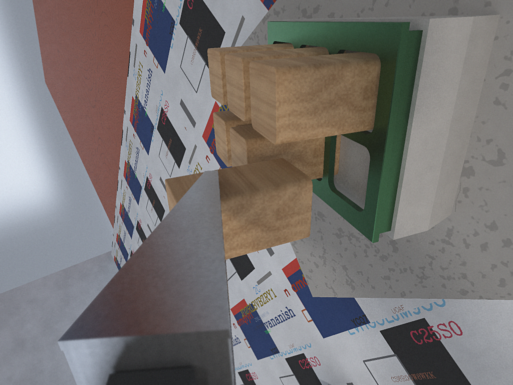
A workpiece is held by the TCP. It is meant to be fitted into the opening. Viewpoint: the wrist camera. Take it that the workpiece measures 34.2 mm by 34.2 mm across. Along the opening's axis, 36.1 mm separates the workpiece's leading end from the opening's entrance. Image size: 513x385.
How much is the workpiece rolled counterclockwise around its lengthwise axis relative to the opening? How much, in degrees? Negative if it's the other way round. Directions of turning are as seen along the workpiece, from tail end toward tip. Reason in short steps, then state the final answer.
Across its tip, its midline runs from (294, 223) to (296, 166)
Matched to the opening, that would run from (294, 223) to (296, 166)
So it's rolled about 0°
Answer: 0
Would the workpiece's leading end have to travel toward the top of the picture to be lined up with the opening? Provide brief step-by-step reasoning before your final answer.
Tip at (295, 196), opening at (346, 171)
Gap along the axis ≈ 36.1 mm
Pushed straight in, it lands at (353, 184)
Its miss has a component of 14.3 px toward the bottom of the picture
Scale that way ≈ 1.76 px/mm
Offset = 14.3 / 1.76 = 8.1 mm
Answer: Yes
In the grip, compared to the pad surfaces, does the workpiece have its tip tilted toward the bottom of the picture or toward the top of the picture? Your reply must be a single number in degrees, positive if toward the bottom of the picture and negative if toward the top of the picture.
0
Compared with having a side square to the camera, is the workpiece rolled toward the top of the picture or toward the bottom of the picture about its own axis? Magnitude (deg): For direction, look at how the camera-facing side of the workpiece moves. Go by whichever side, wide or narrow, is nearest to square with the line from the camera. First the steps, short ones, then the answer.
Across its tip, its midline runs from (294, 223) to (296, 166)
Square to the camera, that would run from (302, 227) to (288, 165)
So it's rolled about 31° toward the bottom of the picture
Answer: Down, 31 degrees
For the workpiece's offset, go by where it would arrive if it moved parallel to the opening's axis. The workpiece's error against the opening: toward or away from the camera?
Toward
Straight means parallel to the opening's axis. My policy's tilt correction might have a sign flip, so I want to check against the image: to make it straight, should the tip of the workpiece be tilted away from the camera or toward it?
The tip should be tilted toward the camera.
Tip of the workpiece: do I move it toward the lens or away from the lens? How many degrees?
Toward the lens, 2°
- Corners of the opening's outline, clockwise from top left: (331, 129), (371, 149), (363, 215), (327, 187)
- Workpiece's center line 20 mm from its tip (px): (260, 204)
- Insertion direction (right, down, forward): [0.94, -0.18, 0.30]
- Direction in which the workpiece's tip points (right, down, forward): [0.92, -0.20, 0.34]
